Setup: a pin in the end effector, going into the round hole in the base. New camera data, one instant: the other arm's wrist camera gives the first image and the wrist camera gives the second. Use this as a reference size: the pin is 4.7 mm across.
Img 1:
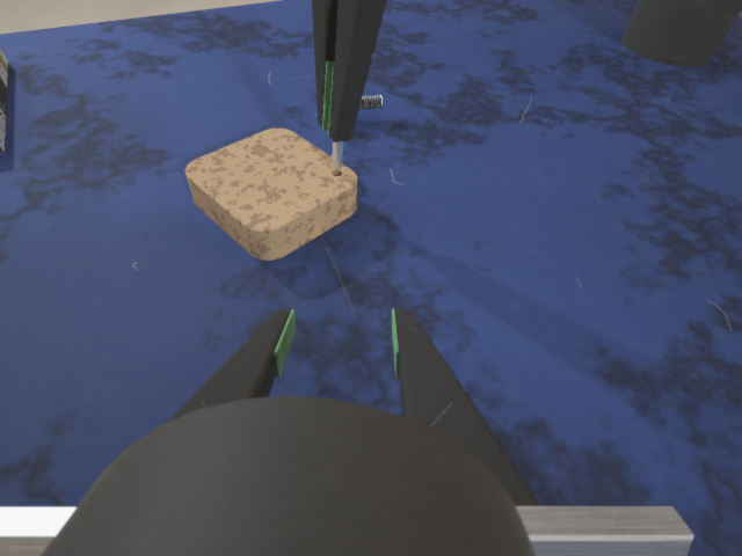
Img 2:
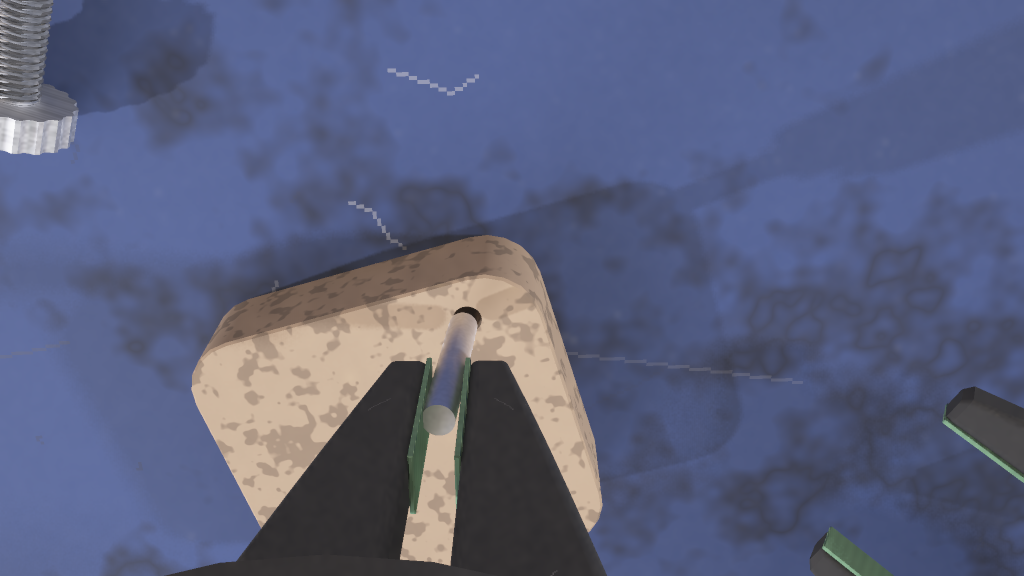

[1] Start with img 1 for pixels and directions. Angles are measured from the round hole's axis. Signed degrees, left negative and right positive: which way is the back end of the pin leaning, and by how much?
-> +3.5°

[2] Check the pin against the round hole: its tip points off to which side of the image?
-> Left

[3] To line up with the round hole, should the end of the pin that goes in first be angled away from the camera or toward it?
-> away

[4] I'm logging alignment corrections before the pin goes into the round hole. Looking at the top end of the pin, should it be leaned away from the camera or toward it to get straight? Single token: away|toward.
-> toward

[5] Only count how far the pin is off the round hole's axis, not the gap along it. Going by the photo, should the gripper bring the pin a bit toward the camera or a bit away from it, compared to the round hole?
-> A bit toward the camera, 0.6 mm.

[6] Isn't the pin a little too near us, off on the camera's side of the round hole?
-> No
